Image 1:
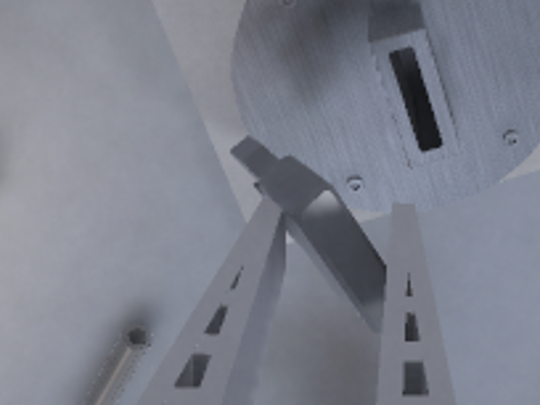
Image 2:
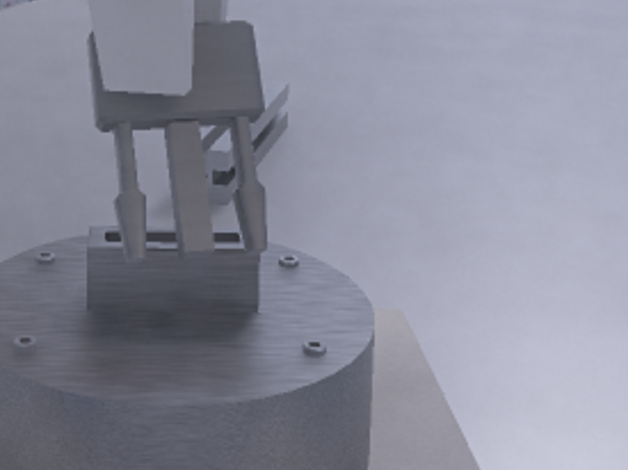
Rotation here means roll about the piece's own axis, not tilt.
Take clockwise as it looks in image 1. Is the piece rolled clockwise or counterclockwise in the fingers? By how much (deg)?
36 degrees counterclockwise
